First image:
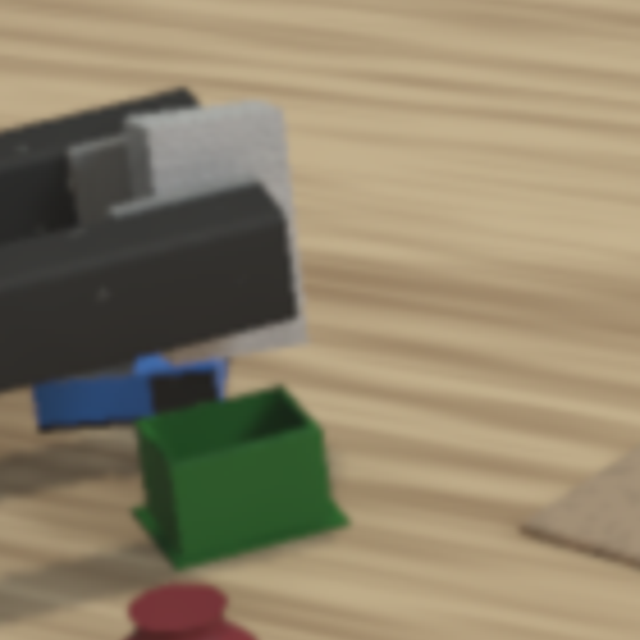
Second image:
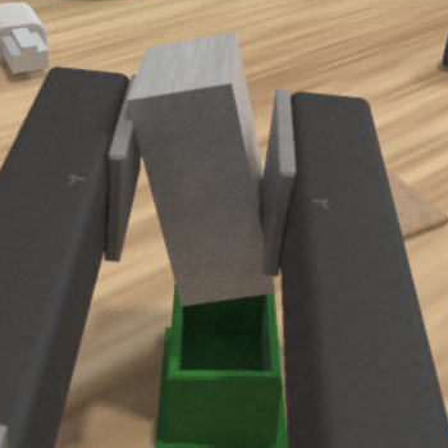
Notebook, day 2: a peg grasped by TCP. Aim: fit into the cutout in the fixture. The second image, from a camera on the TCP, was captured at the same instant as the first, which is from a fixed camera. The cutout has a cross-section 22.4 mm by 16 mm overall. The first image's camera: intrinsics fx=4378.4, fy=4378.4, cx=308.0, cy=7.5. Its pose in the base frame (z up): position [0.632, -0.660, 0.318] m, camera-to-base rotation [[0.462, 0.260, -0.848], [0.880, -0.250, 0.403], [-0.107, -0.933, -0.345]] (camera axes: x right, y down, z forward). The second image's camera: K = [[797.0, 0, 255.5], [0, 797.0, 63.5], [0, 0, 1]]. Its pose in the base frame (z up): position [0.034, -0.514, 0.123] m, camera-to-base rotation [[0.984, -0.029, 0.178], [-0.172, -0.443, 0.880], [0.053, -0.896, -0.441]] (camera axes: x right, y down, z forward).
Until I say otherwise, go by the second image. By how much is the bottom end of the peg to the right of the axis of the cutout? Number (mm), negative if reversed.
+0.5
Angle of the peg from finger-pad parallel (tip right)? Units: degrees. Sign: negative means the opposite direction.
+17
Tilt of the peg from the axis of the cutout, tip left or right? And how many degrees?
right, 13 deg
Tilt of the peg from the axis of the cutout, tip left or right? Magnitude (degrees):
right, 13 deg
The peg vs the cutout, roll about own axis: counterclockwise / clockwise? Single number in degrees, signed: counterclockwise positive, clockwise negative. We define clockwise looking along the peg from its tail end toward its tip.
-2
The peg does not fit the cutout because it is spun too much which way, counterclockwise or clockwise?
clockwise
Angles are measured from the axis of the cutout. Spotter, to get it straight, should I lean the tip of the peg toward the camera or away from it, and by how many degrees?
Away from the camera, 4°
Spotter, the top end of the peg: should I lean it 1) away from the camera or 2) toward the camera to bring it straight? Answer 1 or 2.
2
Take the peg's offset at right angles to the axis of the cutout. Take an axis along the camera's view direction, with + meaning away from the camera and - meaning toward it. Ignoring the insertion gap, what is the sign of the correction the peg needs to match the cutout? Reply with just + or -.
-
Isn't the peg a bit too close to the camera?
No
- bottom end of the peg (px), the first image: (228, 347)
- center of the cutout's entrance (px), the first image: (227, 423)
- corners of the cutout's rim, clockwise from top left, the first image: (146, 421), (277, 388), (310, 425), (177, 460)
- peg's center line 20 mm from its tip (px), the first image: (214, 222)
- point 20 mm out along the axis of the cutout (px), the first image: (213, 309)
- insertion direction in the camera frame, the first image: [0.11, 0.93, 0.34]
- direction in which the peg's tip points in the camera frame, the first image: [0.10, 0.99, 0.11]
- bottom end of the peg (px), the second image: (230, 258)
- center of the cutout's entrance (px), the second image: (224, 321)
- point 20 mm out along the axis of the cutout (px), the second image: (228, 232)
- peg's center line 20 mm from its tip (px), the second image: (207, 159)
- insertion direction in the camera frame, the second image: [-0.05, 0.90, 0.44]
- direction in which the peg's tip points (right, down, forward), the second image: [0.18, 0.91, 0.37]
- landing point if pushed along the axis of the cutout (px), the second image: (227, 316)
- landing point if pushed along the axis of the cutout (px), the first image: (237, 422)
